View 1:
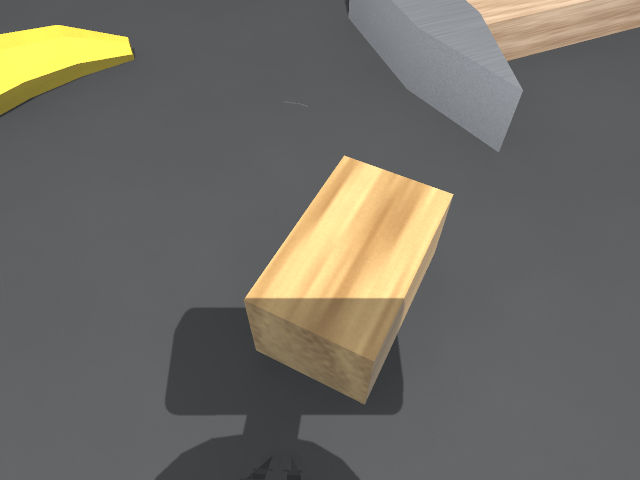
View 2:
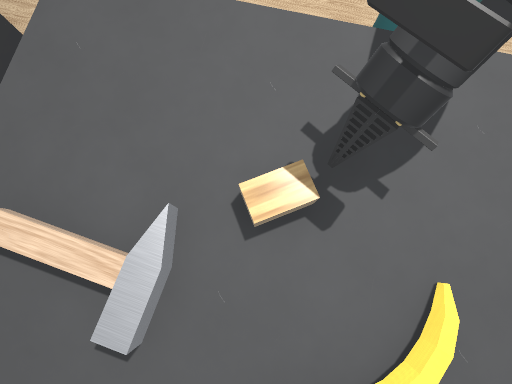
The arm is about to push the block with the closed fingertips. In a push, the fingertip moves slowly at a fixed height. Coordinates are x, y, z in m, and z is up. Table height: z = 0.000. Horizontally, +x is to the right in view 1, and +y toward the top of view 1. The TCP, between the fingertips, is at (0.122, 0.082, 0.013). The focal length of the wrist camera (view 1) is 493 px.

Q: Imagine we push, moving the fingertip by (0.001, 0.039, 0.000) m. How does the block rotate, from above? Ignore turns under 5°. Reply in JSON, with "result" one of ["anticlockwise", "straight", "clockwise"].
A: {"result": "clockwise"}

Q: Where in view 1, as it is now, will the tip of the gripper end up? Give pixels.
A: (293, 331)

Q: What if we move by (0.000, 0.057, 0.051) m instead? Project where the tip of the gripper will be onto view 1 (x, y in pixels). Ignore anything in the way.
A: (281, 163)
